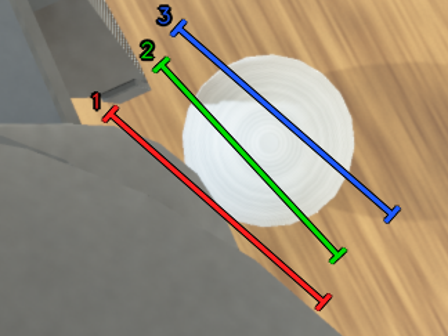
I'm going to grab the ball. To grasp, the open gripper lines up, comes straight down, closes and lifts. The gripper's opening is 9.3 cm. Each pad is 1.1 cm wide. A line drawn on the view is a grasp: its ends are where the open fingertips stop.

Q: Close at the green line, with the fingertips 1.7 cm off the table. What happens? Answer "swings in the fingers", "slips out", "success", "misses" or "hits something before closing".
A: success
